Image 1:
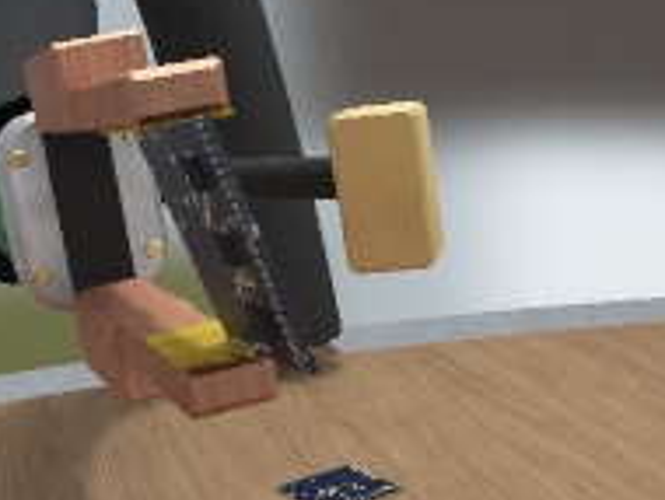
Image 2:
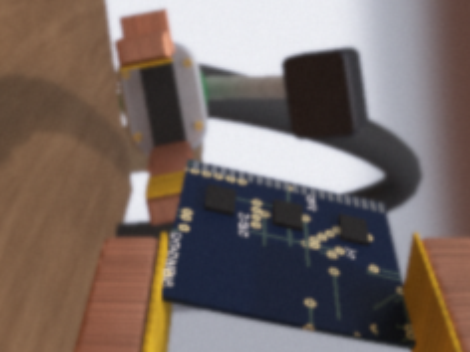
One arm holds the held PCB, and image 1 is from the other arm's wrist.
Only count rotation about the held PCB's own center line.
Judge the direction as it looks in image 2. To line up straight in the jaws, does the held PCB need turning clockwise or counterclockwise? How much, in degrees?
Counterclockwise, 13.5 degrees

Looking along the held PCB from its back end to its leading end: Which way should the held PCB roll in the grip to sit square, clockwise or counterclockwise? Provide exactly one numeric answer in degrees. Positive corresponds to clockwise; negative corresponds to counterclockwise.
-13.5

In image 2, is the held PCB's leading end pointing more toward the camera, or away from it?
Away

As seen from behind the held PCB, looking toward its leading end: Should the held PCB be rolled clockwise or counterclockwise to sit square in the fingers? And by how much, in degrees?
Counterclockwise, 13.5 degrees

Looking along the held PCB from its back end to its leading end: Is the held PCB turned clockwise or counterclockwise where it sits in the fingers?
Clockwise
